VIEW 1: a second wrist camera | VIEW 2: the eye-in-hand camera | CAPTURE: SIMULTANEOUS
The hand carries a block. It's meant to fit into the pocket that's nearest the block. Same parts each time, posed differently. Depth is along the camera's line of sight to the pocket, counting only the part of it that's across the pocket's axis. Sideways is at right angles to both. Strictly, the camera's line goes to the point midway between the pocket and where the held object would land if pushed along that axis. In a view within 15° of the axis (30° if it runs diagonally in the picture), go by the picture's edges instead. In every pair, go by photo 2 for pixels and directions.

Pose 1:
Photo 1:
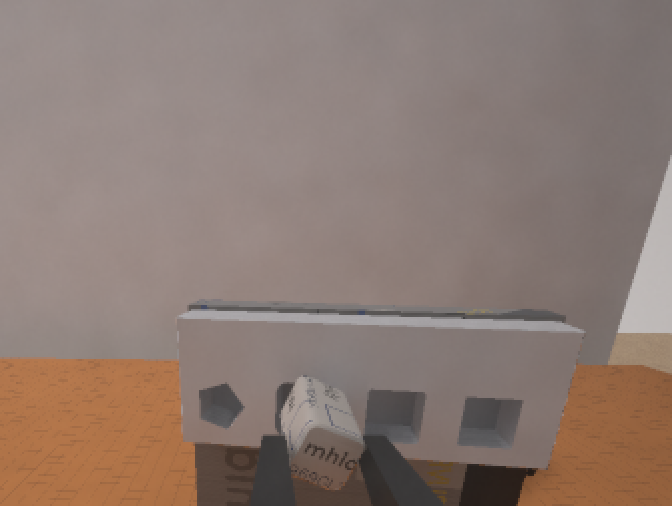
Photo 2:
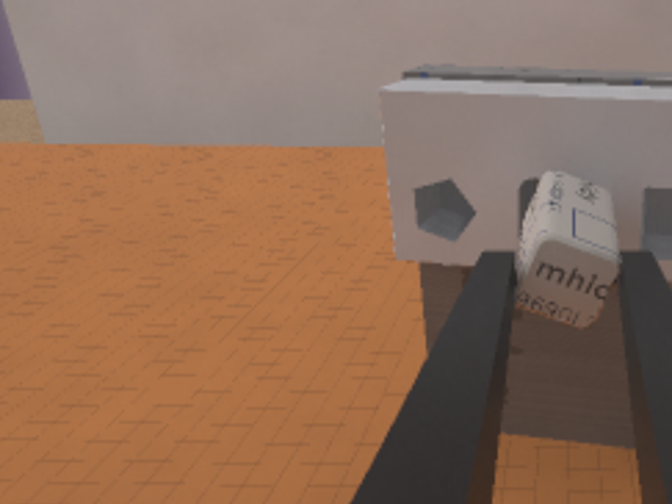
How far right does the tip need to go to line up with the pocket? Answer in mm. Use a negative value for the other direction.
-1.1
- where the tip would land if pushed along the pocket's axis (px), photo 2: (568, 208)

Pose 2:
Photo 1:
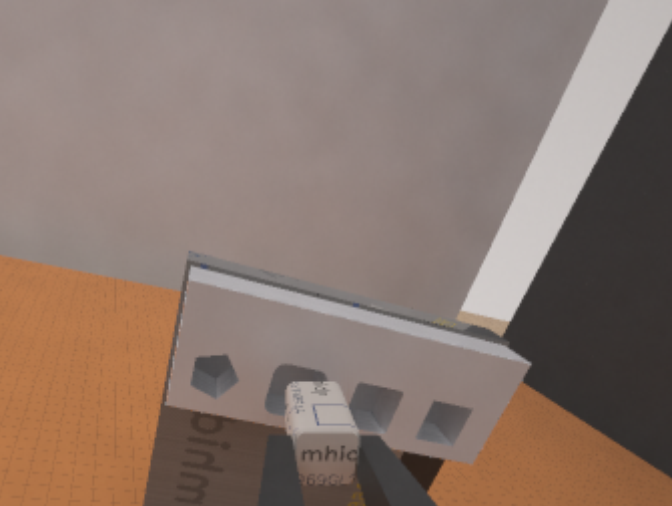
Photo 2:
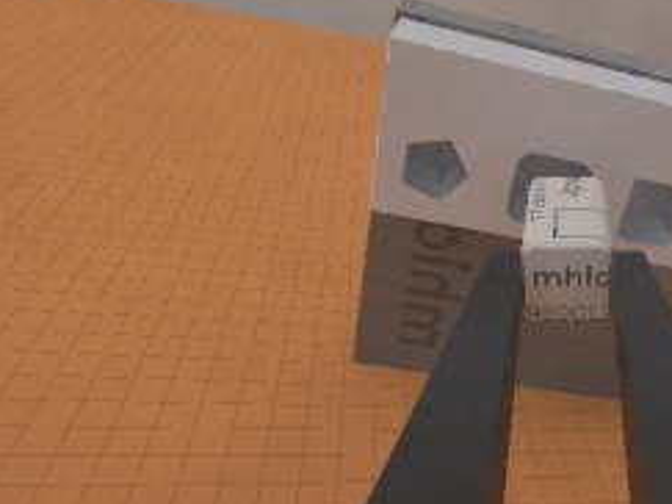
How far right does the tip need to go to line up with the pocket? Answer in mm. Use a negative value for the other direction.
-3.8
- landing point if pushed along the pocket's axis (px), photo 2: (563, 189)

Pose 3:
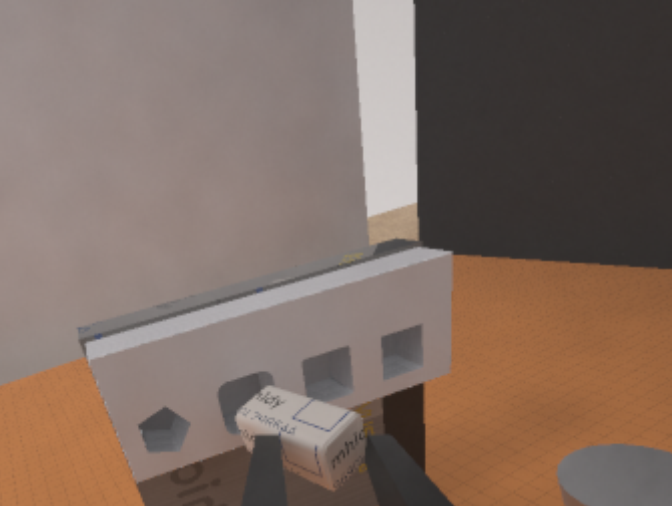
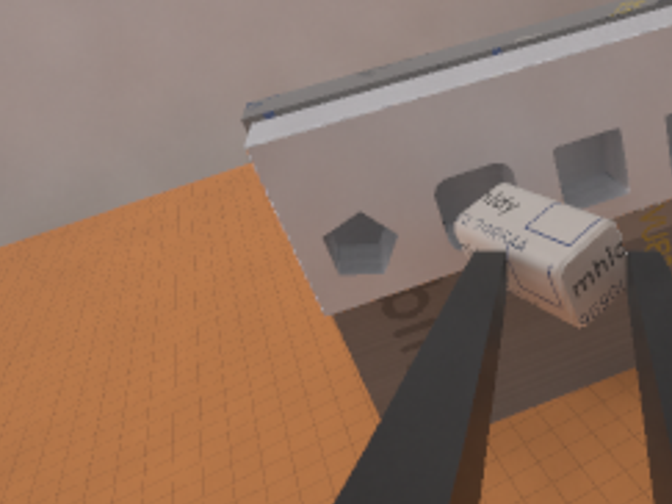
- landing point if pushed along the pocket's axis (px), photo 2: (483, 214)
